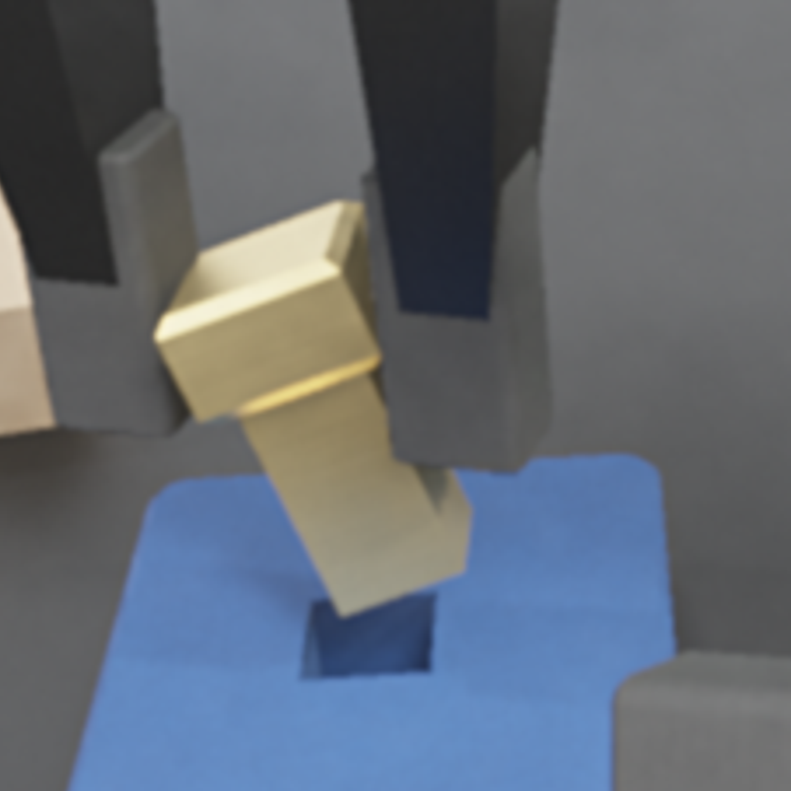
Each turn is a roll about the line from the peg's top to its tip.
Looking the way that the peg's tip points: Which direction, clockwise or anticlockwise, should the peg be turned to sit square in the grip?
clockwise

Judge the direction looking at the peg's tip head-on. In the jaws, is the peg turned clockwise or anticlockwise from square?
clockwise

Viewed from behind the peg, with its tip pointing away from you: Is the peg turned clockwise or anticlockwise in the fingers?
anticlockwise

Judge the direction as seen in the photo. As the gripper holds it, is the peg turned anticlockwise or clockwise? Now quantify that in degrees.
anticlockwise, 17°
